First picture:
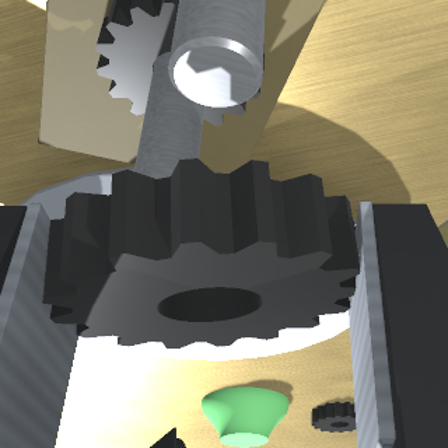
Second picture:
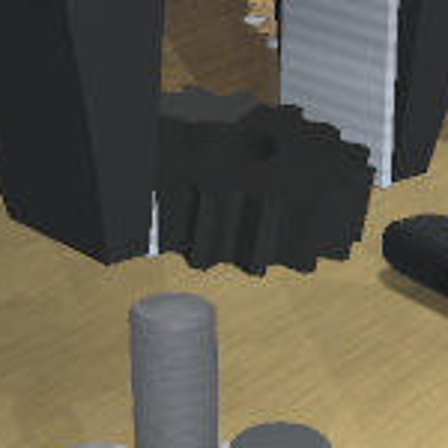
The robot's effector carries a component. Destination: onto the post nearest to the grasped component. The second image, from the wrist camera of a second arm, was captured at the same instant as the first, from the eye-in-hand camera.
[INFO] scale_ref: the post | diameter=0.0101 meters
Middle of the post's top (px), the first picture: (215, 78)
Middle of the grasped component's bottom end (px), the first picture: (208, 236)
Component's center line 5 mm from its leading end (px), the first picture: (210, 280)
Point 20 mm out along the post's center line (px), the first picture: (199, 234)
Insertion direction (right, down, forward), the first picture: [-0.02, -0.80, 0.60]
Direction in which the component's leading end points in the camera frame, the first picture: [-0.11, -0.87, 0.47]
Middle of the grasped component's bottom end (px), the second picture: (217, 210)
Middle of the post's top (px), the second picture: (172, 306)
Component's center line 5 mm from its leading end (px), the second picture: (224, 165)
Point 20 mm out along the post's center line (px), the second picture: (167, 131)
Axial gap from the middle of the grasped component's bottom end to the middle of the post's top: 14 mm
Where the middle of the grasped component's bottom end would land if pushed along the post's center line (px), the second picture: (219, 333)
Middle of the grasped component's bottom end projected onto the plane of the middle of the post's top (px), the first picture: (217, 137)

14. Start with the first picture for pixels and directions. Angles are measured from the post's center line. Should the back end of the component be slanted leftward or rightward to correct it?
It should be slanted leftward.

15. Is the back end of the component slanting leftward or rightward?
It slants rightward.

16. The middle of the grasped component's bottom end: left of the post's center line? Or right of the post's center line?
Right

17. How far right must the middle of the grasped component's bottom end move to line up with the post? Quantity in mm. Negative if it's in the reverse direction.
-1

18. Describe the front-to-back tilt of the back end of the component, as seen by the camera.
Leaning away from the camera

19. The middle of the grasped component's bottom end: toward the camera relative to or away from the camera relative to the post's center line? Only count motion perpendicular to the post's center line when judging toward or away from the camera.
Away

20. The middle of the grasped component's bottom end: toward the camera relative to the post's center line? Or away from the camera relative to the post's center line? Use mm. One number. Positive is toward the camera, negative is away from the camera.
-10
